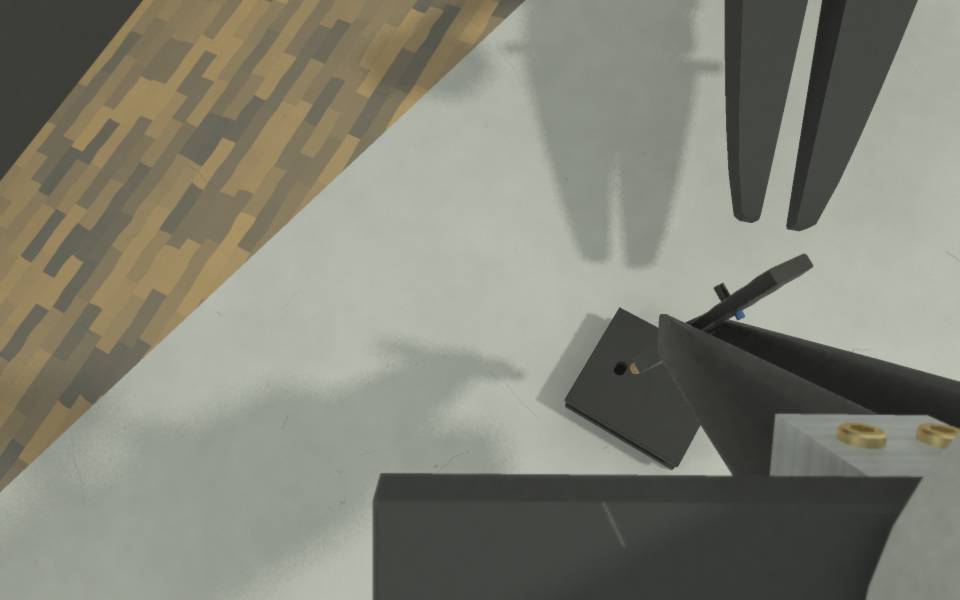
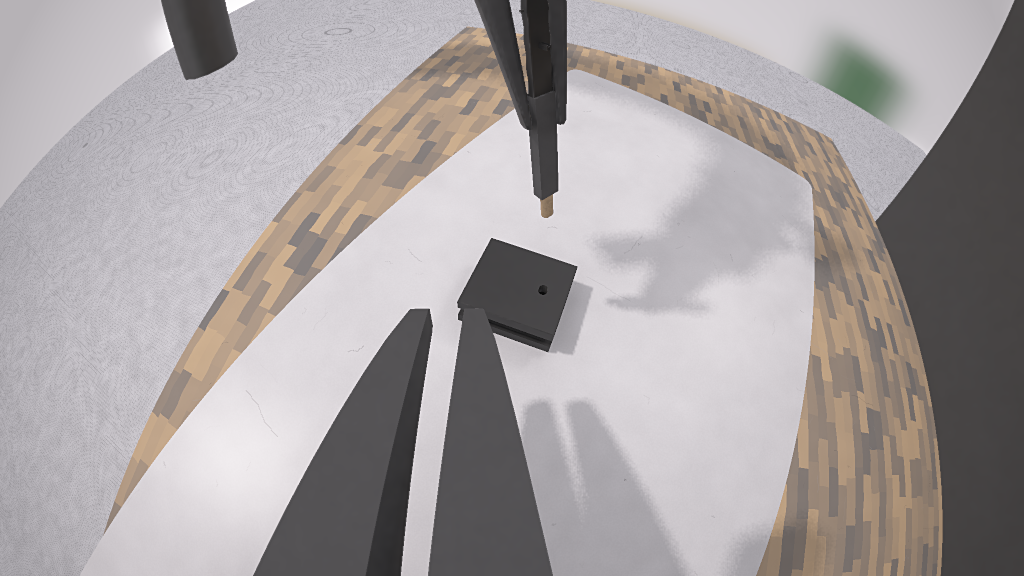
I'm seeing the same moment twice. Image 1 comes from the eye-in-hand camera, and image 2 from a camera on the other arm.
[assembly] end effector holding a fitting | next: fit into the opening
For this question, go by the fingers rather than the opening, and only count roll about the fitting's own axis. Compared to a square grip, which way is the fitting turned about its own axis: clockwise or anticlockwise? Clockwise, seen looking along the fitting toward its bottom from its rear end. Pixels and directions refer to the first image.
Anticlockwise
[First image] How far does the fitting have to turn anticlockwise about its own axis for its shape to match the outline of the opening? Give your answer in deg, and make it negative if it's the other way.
33.2
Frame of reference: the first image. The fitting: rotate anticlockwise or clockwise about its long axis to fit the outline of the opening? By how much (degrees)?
33.2 deg anticlockwise
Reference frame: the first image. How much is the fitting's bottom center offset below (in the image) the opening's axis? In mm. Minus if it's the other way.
10
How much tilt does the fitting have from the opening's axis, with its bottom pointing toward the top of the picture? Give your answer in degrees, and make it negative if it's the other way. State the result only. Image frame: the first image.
3.5
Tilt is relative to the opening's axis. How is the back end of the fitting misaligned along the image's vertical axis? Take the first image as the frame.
Tilted down
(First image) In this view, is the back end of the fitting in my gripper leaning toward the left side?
No
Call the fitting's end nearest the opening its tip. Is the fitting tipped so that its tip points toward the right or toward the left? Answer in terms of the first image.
Its tip points toward the left.
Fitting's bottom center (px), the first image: (637, 367)
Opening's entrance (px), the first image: (620, 368)
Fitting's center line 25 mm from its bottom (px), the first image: (661, 351)
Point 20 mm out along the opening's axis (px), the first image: (624, 355)
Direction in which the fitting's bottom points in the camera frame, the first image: [-0.04, 0.27, 0.96]
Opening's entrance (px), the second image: (543, 289)
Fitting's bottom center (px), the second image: (547, 214)
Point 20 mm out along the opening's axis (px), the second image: (549, 264)
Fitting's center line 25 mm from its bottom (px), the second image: (544, 165)
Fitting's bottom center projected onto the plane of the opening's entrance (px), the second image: (534, 274)
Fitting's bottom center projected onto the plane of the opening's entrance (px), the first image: (627, 393)
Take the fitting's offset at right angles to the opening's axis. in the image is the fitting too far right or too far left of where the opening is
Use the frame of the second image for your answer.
too far left
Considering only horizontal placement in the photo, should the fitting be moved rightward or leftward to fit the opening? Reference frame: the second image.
It should be moved rightward.
